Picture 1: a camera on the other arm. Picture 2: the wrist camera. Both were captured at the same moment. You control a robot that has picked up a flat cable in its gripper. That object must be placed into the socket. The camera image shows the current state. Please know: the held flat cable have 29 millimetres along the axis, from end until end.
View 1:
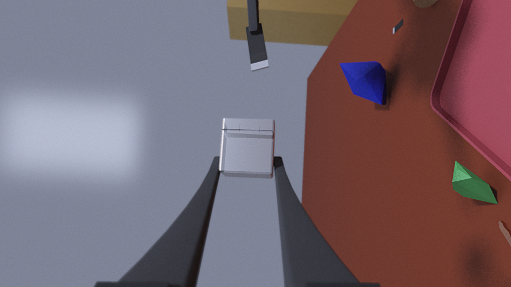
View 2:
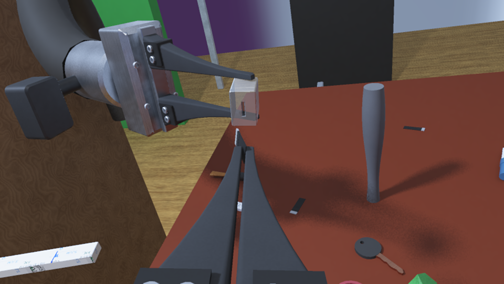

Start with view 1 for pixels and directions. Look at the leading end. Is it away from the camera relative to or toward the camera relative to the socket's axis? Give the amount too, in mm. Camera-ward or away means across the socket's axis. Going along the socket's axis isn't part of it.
Toward, 1.6 mm
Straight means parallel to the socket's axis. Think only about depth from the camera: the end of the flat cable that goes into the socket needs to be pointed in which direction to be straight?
Away from the camera
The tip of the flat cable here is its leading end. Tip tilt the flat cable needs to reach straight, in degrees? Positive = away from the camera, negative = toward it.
+17°
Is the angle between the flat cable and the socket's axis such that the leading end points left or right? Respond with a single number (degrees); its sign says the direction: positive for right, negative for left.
9
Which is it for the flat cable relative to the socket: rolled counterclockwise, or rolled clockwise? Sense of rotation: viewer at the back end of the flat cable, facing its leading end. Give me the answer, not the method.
Clockwise
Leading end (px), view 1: (260, 68)
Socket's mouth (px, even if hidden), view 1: (249, 123)
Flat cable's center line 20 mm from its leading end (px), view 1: (255, 38)
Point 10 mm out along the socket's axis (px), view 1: (251, 102)
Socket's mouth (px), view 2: (243, 109)
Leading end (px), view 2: (236, 136)
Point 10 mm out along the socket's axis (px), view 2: (241, 116)
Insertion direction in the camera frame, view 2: [0.08, -0.50, 0.86]
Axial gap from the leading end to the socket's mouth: 26.4 mm
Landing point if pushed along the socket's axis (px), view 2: (241, 114)
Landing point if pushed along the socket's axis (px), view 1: (257, 122)
